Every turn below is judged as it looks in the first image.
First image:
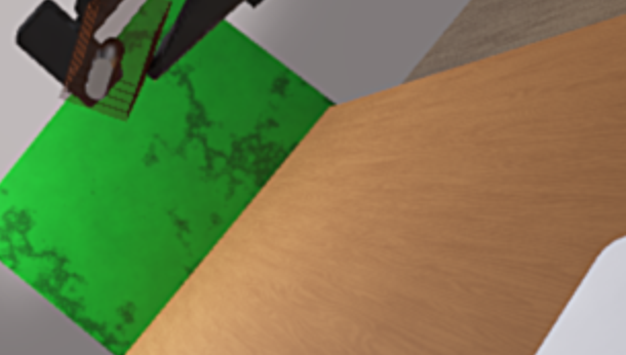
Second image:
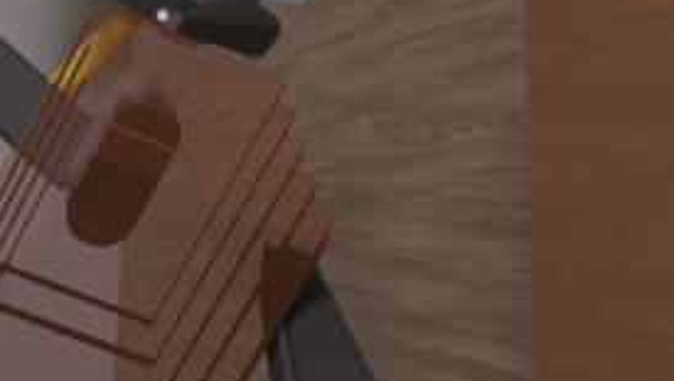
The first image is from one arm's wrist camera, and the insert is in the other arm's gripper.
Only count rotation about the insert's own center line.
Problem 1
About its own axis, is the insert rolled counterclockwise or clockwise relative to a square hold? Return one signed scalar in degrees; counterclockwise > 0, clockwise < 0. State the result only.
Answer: 24
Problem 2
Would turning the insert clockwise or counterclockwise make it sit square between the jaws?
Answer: clockwise
